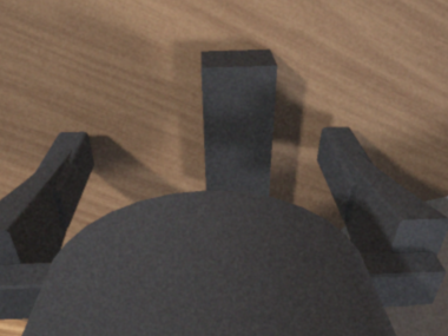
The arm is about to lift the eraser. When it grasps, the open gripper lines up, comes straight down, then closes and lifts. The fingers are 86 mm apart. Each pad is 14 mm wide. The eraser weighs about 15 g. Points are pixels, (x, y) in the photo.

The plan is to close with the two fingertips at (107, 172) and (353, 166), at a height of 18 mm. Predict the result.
The fingers miss it, and close on air.
